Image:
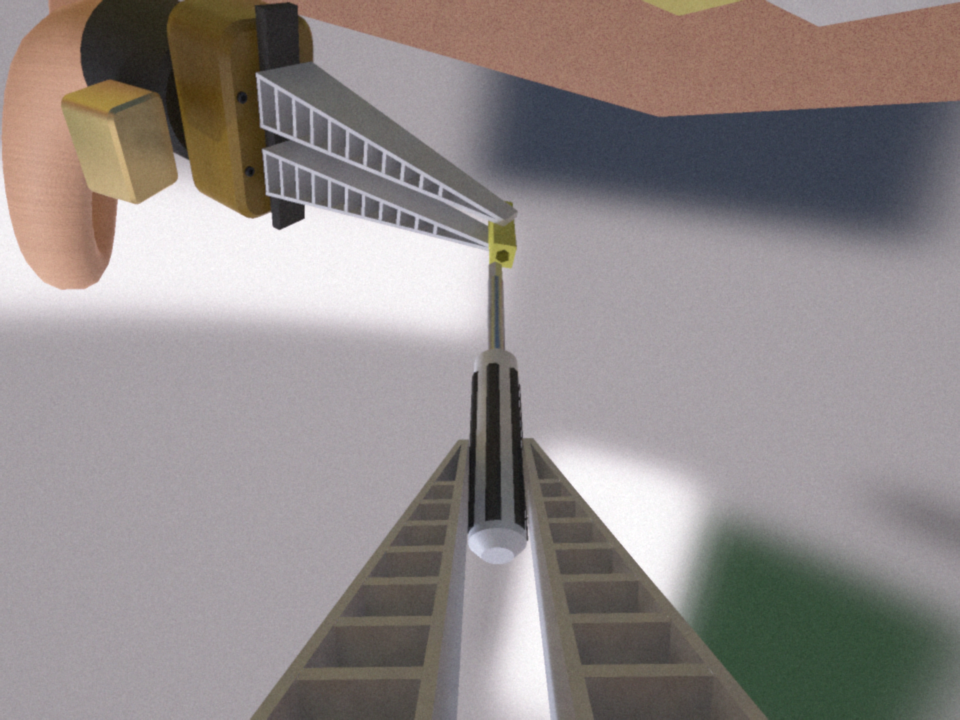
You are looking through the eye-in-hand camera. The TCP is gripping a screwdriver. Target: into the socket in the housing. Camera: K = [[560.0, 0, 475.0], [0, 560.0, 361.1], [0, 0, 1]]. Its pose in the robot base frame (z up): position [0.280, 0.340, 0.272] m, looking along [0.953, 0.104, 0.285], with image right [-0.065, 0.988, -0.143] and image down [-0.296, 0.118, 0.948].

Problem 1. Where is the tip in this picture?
[495, 267]
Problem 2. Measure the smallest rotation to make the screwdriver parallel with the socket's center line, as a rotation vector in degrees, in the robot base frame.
[0, 0, -1]
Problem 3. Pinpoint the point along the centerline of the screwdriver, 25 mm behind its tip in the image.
[495, 306]
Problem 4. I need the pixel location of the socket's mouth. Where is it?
[502, 256]
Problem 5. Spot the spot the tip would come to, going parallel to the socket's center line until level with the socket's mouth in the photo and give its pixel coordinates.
[494, 256]
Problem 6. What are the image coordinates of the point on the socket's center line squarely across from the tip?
[503, 266]
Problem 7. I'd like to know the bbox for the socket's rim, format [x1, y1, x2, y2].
[495, 249, 510, 262]
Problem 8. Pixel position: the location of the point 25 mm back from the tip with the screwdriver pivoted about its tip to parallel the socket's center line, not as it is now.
[496, 307]
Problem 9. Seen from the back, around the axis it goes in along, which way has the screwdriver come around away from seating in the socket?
Counterclockwise
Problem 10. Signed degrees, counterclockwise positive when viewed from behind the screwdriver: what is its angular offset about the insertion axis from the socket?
+12
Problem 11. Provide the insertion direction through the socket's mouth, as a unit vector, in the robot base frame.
[0.90, 0.00, -0.43]
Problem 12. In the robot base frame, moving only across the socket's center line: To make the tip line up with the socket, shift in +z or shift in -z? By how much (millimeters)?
0.8 mm -z
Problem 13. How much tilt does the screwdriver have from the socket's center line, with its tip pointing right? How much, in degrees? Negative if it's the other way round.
1
